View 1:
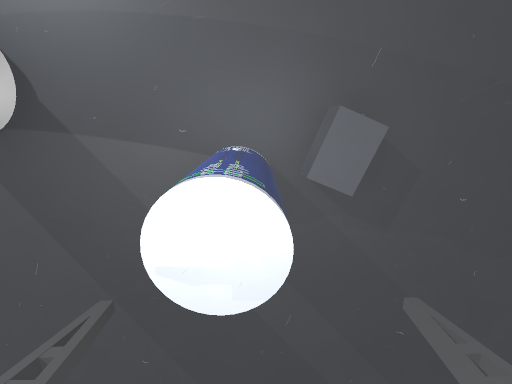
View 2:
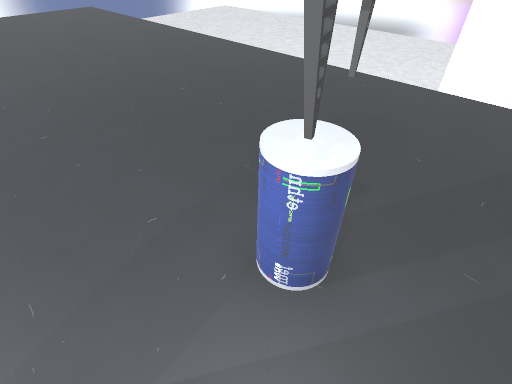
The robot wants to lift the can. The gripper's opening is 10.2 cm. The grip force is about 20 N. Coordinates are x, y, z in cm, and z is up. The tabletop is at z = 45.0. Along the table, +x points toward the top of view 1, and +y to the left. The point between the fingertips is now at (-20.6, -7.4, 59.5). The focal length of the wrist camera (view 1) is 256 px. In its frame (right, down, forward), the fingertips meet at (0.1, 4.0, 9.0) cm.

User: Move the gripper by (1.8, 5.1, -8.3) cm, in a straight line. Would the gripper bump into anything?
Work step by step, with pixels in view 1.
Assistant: Path of the gripper's tip: (258, 304) to (179, 191)
Height above the table: 14.5 cm to 6.1 cm
After 7.1 cm, a finger hits the can at (290, 239).
Answer: Yes

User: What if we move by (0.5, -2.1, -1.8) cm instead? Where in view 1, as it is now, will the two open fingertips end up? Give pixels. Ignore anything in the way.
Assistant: (186, 265) and (433, 262)

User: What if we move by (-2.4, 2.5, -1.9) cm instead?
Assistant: (89, 319) and (315, 317)
